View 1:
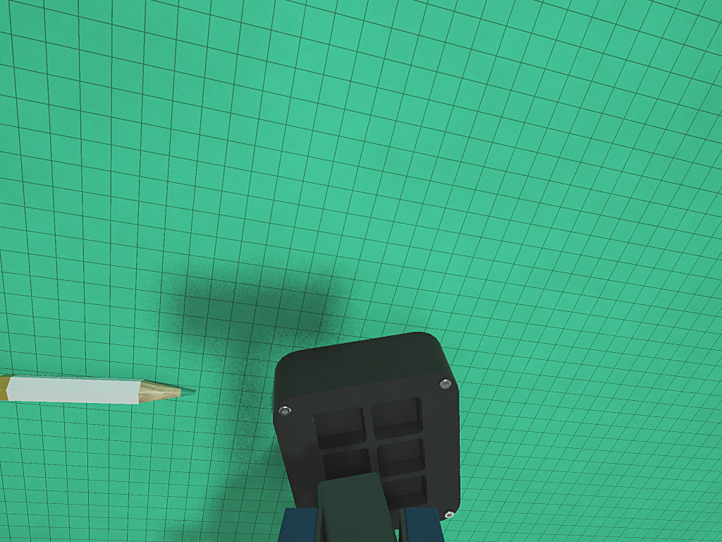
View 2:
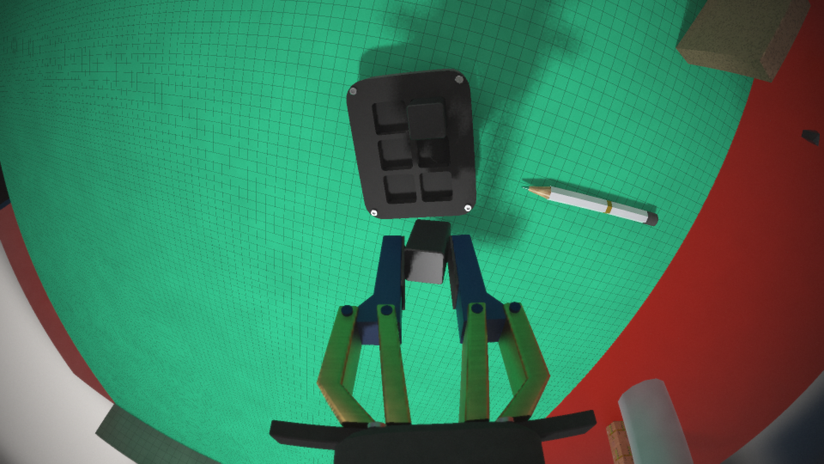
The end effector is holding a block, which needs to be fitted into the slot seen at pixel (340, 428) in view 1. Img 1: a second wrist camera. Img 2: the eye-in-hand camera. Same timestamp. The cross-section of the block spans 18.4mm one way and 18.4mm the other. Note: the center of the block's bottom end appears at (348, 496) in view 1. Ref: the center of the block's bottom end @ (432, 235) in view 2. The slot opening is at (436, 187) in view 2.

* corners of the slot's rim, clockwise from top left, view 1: (311, 414), (362, 406), (367, 442), (318, 450)
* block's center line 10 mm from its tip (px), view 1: (354, 526)
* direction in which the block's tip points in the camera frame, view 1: [-0.21, -0.46, 0.86]
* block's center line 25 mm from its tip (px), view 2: (424, 263)
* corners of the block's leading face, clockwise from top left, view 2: (416, 219), (450, 222), (448, 250), (416, 247)
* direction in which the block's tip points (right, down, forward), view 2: [0.20, -0.50, 0.84]
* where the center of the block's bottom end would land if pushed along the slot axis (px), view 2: (436, 204)
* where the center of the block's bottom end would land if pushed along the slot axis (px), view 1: (338, 406)
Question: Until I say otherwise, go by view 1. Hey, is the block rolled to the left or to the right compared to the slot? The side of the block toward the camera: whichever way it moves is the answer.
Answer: right
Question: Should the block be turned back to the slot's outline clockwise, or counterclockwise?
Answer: counterclockwise
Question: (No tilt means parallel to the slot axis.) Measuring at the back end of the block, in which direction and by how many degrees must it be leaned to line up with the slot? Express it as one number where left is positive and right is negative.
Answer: +5°
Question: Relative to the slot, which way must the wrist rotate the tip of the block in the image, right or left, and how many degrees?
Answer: Right, 5 degrees
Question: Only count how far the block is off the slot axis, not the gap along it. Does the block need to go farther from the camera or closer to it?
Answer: Farther from the camera, by 11.6 mm.
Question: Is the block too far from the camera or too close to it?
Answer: Too close to the camera, by 11.6 mm.
